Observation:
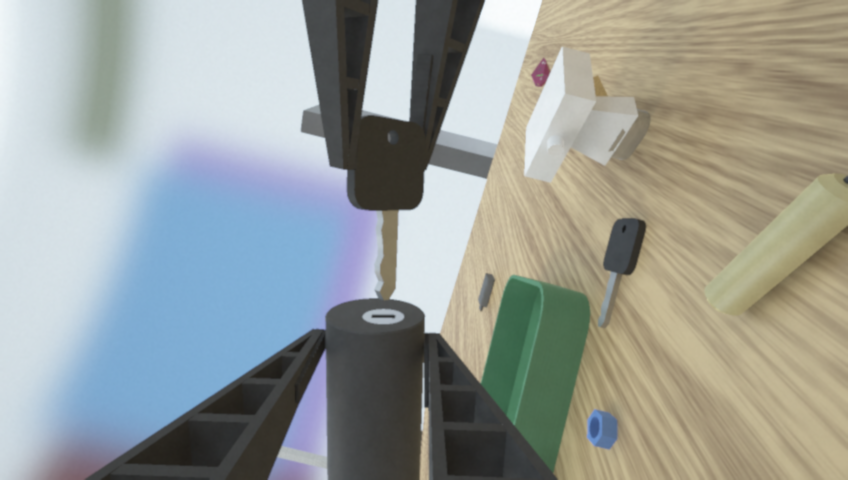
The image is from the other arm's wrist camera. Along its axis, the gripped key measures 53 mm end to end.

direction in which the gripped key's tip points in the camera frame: [-0.04, 0.99, 0.12]
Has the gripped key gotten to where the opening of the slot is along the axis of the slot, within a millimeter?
no
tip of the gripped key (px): (383, 299)
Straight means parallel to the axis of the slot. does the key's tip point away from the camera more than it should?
no
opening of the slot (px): (383, 316)
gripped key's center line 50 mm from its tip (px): (389, 130)
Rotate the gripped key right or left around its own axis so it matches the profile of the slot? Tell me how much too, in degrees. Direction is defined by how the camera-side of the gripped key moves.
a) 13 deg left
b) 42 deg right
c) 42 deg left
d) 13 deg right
c
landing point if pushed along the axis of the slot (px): (383, 322)
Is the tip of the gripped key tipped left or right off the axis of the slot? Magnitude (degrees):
left, 1 deg
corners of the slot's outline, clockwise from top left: (371, 314), (395, 314), (395, 318), (371, 318)
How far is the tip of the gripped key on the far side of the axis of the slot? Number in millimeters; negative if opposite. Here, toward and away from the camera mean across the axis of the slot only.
-4.7
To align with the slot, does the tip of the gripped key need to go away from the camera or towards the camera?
away
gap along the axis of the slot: 7.4 mm
